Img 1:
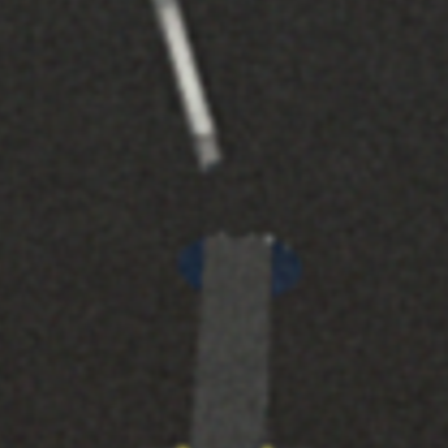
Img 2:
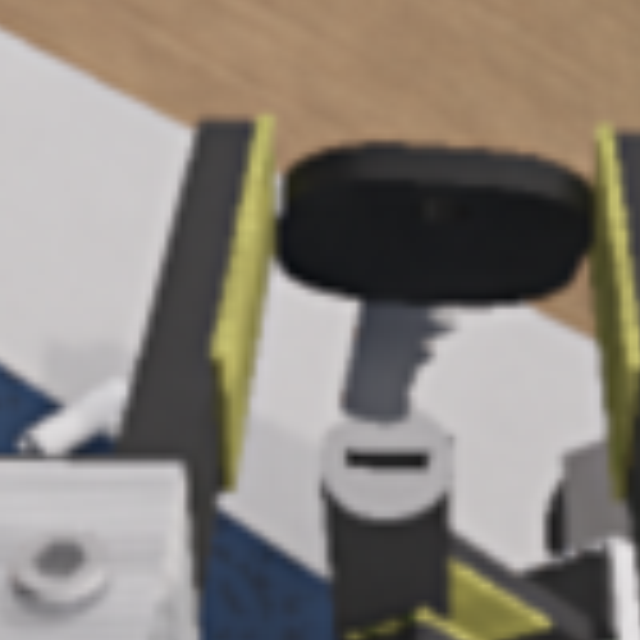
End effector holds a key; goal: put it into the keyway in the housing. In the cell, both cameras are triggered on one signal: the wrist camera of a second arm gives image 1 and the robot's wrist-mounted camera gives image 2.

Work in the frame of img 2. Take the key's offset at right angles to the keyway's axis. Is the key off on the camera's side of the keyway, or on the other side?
the camera's side

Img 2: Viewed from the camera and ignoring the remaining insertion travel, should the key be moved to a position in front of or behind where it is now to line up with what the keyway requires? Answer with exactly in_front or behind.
behind

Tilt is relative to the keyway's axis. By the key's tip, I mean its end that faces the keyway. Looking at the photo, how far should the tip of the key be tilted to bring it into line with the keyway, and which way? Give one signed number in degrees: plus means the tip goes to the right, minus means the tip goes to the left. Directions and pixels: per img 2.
6°

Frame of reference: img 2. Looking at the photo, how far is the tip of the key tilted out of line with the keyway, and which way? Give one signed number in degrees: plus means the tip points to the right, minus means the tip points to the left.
-6°

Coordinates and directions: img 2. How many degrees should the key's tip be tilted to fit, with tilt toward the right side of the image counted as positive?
6°

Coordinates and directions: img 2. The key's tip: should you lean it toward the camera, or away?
toward
